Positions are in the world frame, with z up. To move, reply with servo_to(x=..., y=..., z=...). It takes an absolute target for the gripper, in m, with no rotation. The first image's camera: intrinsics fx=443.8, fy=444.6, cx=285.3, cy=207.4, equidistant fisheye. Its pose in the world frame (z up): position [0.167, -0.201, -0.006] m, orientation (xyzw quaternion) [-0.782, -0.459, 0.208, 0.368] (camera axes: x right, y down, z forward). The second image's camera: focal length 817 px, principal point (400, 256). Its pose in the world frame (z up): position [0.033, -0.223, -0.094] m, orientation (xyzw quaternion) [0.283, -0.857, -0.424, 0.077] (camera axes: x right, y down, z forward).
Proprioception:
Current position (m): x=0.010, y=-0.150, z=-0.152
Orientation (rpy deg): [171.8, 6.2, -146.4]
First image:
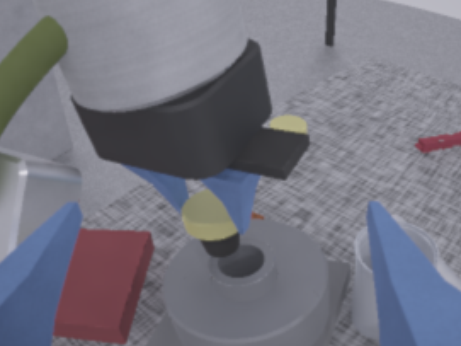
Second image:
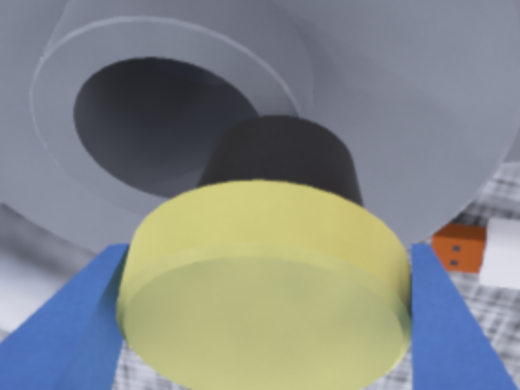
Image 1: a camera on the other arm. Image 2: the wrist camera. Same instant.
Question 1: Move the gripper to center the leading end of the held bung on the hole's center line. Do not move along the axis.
servo_to(x=0.024, y=-0.146, z=-0.151)
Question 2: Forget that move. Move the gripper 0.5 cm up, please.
servo_to(x=0.010, y=-0.150, z=-0.147)
